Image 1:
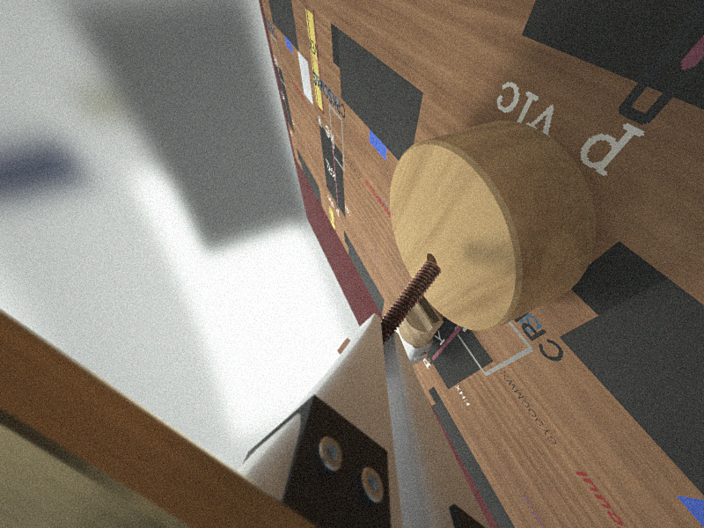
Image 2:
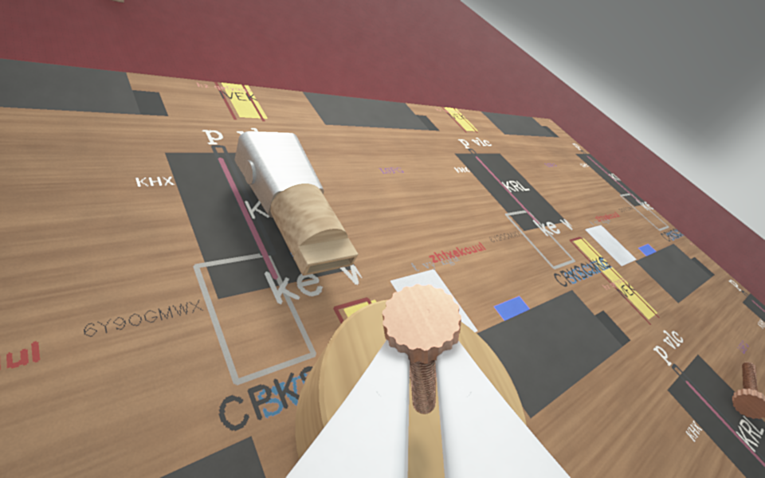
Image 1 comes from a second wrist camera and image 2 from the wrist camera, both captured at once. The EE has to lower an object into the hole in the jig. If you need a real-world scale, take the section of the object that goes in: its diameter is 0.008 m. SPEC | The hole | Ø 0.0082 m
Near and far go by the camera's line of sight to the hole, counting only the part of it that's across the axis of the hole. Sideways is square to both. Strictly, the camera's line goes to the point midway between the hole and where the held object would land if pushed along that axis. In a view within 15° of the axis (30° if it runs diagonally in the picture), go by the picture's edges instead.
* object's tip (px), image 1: [433, 266]
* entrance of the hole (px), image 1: [431, 261]
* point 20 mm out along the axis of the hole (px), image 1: [395, 275]
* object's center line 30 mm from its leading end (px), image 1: [389, 323]
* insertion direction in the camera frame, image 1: [0.91, -0.35, 0.22]
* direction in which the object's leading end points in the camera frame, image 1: [0.64, -0.75, 0.19]
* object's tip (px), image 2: [424, 402]
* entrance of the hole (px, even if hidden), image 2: [410, 368]
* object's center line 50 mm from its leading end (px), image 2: [421, 317]
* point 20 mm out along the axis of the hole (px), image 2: [436, 342]
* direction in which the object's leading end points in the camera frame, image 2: [0.09, 0.72, 0.69]
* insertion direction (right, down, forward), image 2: [-0.39, 0.66, 0.64]
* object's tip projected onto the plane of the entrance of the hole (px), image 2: [412, 412]
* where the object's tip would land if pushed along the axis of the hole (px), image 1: [451, 259]
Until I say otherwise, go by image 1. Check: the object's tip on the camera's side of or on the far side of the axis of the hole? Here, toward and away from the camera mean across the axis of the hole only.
camera's side
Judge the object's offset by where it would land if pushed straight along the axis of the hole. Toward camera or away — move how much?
17 mm away from the camera.
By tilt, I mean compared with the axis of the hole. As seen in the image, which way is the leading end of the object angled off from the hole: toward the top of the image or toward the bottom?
top
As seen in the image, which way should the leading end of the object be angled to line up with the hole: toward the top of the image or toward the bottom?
bottom
